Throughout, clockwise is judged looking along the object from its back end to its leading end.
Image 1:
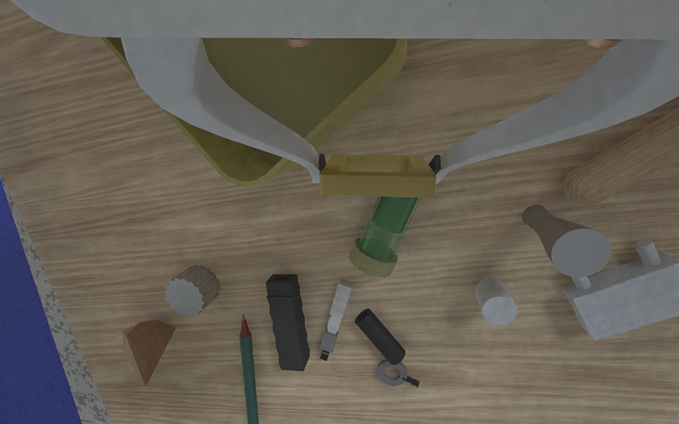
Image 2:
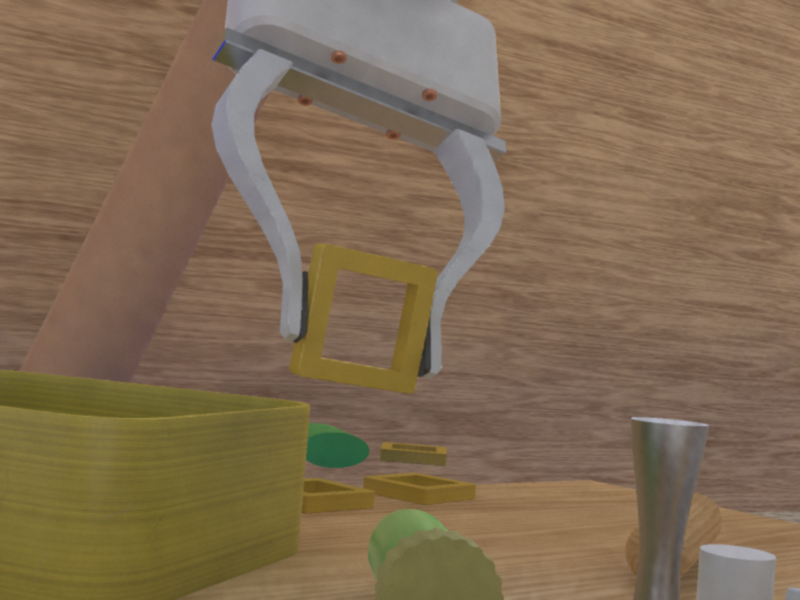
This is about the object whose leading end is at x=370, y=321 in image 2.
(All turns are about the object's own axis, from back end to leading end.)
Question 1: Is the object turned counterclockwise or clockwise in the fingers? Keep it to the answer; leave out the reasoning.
clockwise

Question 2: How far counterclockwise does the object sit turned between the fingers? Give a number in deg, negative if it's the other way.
-5
